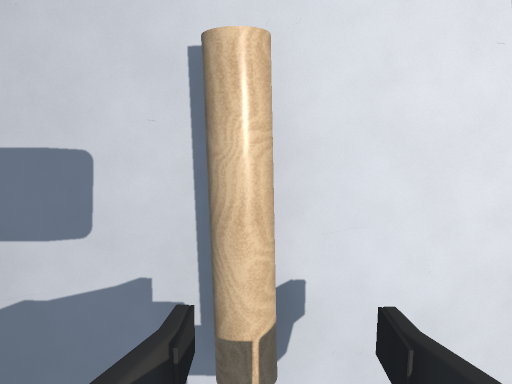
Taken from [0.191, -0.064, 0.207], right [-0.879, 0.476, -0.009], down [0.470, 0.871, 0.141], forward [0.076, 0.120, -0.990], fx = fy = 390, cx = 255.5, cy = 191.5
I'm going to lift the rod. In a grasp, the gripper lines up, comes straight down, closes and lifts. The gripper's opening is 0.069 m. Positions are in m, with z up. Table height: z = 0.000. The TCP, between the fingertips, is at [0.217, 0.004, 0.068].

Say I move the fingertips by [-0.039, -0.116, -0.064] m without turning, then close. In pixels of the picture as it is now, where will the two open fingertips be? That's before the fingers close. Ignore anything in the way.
[168, 38] and [306, 39]

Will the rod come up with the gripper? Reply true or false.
true

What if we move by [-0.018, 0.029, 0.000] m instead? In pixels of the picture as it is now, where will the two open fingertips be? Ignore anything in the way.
[272, 371] and [451, 373]

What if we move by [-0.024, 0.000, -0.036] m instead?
[251, 267] and [399, 269]

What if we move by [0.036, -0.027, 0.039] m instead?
[13, 374] and [258, 377]
